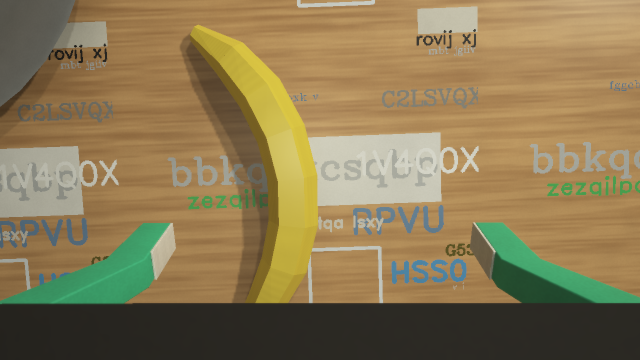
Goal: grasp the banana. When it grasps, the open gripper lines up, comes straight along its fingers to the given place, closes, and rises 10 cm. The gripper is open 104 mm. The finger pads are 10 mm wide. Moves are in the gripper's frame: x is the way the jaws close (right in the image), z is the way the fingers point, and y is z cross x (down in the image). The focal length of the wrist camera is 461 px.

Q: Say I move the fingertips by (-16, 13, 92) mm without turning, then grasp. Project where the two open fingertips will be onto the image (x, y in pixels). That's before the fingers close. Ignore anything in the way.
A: (198, 181) and (388, 180)

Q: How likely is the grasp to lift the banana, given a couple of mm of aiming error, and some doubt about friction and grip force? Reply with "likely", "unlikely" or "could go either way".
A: could go either way

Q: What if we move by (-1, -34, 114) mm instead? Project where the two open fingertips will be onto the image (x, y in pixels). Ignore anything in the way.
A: (227, 88) and (413, 87)
